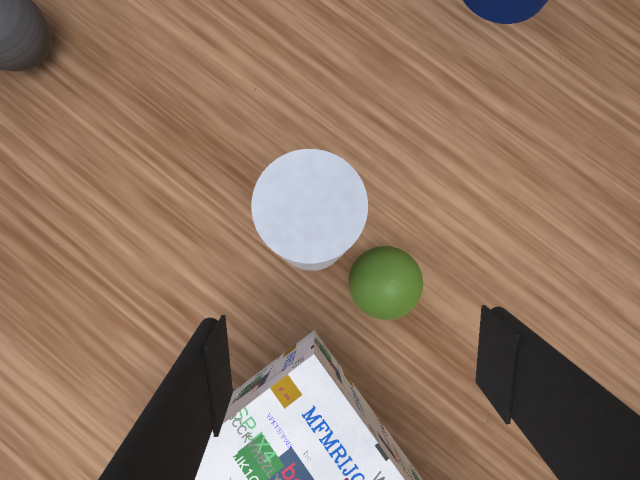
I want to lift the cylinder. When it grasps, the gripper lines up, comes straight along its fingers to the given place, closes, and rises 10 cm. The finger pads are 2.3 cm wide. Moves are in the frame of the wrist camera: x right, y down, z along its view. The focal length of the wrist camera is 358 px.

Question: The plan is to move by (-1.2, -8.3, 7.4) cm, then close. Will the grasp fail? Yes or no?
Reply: Yes

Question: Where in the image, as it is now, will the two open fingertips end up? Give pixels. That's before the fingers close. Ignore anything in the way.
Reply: (242, 130) and (383, 126)

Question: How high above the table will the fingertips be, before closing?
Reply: 9.6 cm

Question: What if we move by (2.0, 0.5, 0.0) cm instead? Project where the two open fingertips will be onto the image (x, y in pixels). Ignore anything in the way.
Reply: (303, 371) and (551, 361)

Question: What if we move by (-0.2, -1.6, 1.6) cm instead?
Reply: (236, 288) and (450, 280)
